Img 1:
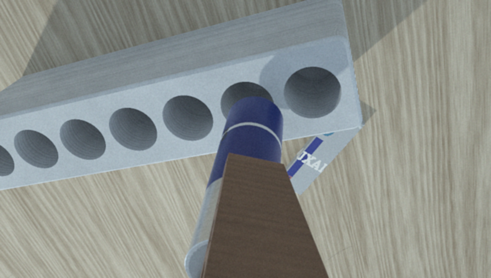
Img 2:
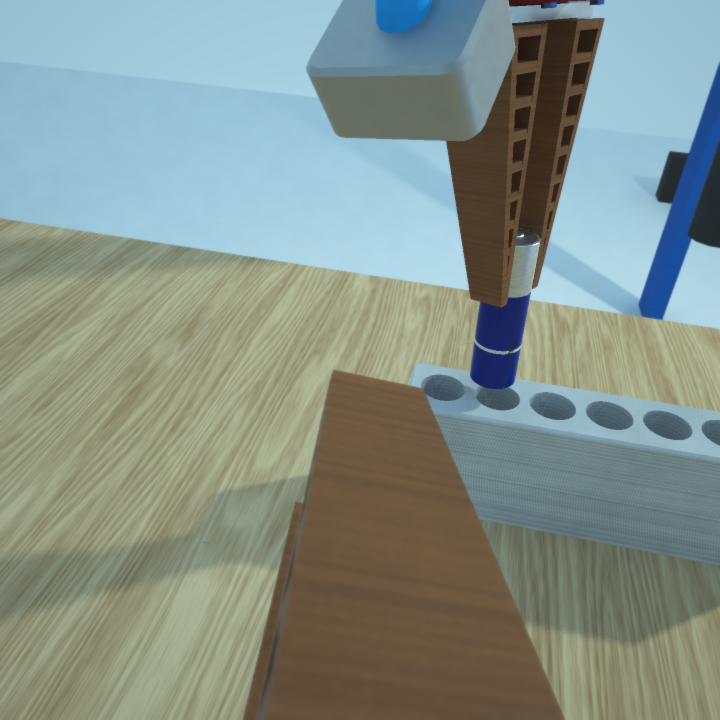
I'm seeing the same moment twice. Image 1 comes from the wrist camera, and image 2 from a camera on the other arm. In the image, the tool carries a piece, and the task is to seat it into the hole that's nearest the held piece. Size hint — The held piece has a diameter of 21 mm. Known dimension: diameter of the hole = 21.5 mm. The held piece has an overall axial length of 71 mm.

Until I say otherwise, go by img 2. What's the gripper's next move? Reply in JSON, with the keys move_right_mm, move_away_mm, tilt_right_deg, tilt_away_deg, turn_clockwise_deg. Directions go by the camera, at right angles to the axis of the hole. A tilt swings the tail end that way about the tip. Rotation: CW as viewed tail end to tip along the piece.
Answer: {"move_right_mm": 4.1, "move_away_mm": -2.0, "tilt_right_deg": 2, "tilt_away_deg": -1, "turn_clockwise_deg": 0}
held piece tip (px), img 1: (255, 121)
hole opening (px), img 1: (247, 106)
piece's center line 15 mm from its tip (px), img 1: (251, 142)
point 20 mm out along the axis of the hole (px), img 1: (238, 133)
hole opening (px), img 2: (497, 396)
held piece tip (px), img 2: (492, 377)
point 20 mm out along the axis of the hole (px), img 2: (504, 361)
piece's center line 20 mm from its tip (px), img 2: (498, 340)
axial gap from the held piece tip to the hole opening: 0.88 cm
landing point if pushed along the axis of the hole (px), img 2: (489, 392)
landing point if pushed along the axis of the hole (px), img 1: (258, 109)
